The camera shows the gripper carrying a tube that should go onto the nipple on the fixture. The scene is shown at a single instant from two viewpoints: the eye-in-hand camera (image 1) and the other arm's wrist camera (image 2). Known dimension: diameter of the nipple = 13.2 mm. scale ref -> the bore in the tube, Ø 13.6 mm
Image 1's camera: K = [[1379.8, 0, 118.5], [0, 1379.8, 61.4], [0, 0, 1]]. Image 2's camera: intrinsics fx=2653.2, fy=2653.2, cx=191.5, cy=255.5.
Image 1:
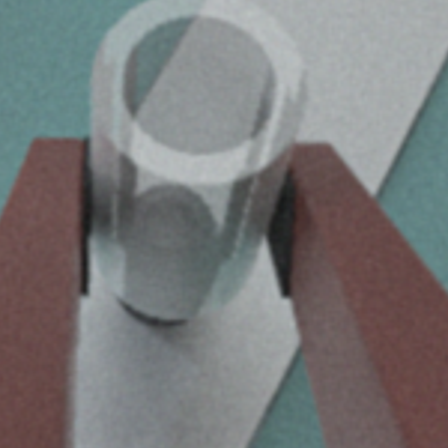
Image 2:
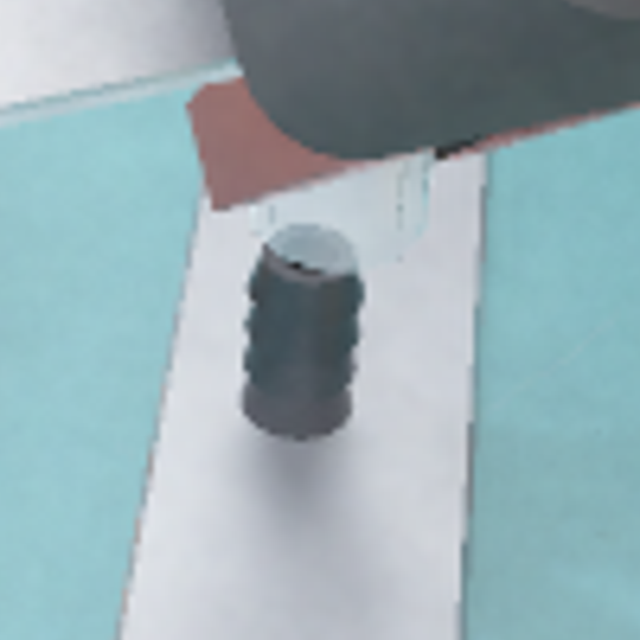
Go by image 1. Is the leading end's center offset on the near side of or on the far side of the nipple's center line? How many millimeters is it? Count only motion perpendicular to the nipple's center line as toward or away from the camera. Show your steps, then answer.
Image 1: leading end at (175, 239), nipple at (170, 222)
Image 2: leading end at (336, 217), nipple at (309, 253)
Let g be the gap along the axis, d the offset away from image 1's camera, and s the offset to the right in image 1
s ≈ 0.9 mm
In image 1 it looks -1.8 mm out along the axis: 0.35 g + 0.94 d - 0.01 s = -1.8
In image 2 it looks 4.0 mm out along the axis: 0.77 g + 0.6 d + 0.2 s = 4.0
Solving: g = 9.1 mm, d = -5.3 mm
Answer: Near side, 5.3 mm
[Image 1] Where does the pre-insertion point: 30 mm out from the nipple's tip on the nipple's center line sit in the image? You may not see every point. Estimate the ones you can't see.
(184, 118)
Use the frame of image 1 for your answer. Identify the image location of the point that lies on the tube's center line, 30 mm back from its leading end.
(192, 130)
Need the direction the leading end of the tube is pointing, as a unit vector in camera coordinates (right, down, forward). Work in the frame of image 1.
[-0.02, 0.45, 0.89]
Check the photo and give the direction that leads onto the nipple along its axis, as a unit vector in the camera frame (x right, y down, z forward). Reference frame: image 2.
[-0.04, 0.77, 0.64]
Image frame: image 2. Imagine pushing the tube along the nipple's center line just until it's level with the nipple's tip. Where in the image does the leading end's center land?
(330, 283)
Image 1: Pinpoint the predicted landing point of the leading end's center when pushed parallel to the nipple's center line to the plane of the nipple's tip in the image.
(171, 265)
